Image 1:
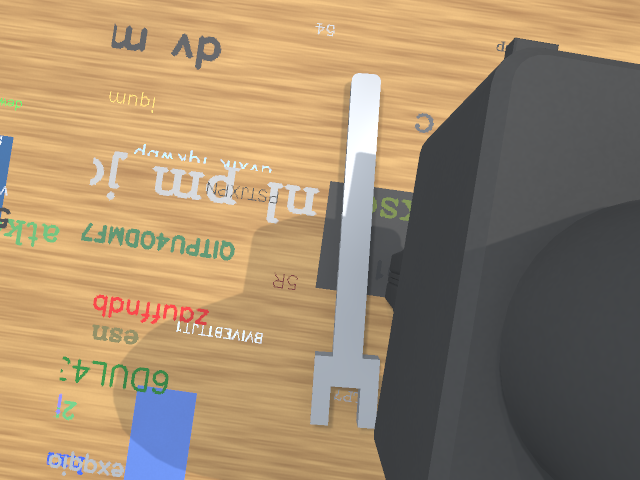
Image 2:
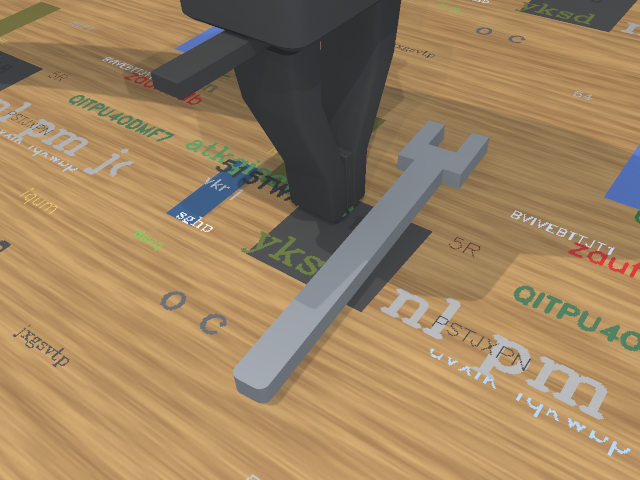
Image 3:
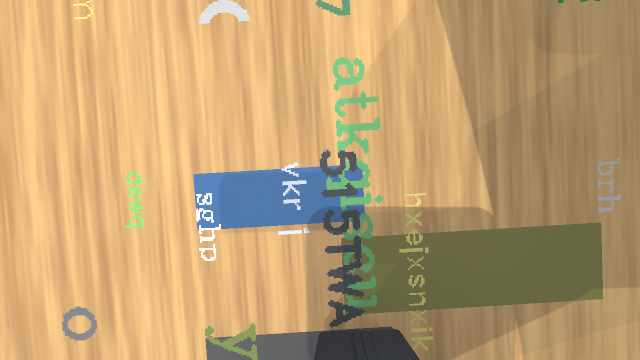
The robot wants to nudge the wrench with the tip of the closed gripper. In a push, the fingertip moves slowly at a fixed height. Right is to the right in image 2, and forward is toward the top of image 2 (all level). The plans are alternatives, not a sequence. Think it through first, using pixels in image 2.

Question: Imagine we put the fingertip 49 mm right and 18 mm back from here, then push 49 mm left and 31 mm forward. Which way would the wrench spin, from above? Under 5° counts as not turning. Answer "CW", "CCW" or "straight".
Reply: Center of mass: (380, 228)
Path: (454, 222) to (328, 178)
Looking along the push, its line passes 17 mm right of the center of mass.
Pushing on the right turns it counterclockwise.
Answer: CCW

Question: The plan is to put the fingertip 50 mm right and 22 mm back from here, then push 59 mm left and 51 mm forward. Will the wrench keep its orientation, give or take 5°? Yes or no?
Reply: Center of mass: (380, 228)
Path: (456, 228) to (305, 157)
Looking along the push, its line passes 17 mm right of the center of mass.
Pushing on the right turns it counterclockwise.
Answer: No

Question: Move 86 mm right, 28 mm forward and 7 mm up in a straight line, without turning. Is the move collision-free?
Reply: Path of the gripper's tip: (328, 197) to (524, 136)
Height above the table: 4 mm to 11 mm
After 15 mm, a finger hits the wrench at (397, 180).
Answer: No.

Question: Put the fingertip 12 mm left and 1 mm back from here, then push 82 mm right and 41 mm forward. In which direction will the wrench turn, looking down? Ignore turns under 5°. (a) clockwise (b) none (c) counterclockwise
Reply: Center of mass: (380, 228)
Path: (299, 199) to (482, 135)
Looking along the push, its line passes 32 mm left of the center of mass.
Pushing on the left turns it clockwise.
Answer: a

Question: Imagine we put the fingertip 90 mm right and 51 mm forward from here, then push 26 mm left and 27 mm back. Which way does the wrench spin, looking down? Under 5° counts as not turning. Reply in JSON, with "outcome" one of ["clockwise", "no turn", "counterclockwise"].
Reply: Center of mass: (380, 228)
Path: (521, 120) to (474, 156)
Looking along the push, its line passes 1 mm left of the center of mass.
That leaves almost no lever to turn it.
Answer: {"outcome": "no turn"}

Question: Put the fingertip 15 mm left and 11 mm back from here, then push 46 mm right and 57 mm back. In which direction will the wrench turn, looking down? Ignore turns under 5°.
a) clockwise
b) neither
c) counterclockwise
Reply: Center of mass: (380, 228)
Path: (290, 216) to (418, 321)
Looking along the push, its line passes 22 mm right of the center of mass.
Pushing on the right turns it counterclockwise.
Answer: c

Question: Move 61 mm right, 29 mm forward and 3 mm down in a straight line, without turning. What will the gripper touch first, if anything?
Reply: Path of the gripper's tip: (328, 197) to (464, 156)
Height above the table: 4 mm to 1 mm
After 18 mm, a finger hits the wrench at (401, 175).
Answer: The wrench

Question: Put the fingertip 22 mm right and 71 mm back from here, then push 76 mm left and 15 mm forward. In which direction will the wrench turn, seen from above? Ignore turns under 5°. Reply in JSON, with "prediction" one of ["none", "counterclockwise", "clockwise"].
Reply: Center of mass: (380, 228)
Path: (395, 330) to (177, 303)
Looking along the push, its line passes 50 mm left of the center of mass.
Pushing on the left turns it clockwise.
Answer: {"prediction": "clockwise"}
